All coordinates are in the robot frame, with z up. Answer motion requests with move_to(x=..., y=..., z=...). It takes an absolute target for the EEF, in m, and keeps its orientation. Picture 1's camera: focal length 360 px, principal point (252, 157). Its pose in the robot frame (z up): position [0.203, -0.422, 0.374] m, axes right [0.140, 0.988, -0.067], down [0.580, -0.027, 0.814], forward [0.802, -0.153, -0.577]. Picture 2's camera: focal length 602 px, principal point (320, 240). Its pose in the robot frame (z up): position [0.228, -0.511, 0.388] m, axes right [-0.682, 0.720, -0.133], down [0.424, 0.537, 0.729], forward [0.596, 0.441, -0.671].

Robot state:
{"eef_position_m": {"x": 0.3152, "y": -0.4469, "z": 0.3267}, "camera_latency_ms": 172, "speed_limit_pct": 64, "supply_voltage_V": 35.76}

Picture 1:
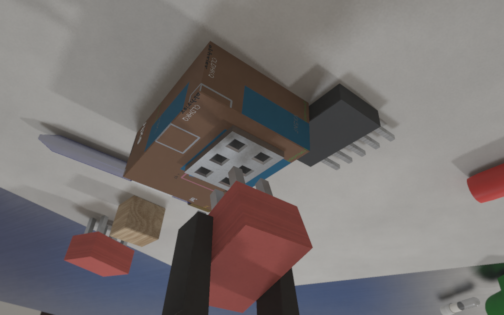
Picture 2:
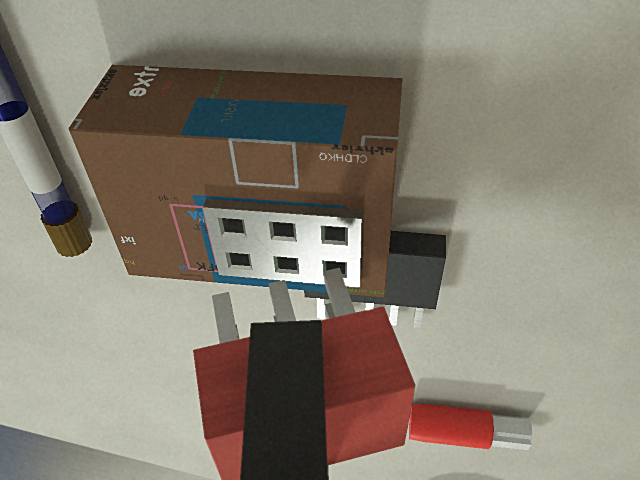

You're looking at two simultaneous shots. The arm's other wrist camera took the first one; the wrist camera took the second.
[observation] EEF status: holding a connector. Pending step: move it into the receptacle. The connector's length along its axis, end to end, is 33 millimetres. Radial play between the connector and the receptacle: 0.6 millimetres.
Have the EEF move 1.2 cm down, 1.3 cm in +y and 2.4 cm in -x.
move_to(x=0.2912, y=-0.4339, z=0.3147)

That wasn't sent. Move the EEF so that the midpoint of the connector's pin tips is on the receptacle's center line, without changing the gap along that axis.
move_to(x=0.3163, y=-0.4481, z=0.3267)
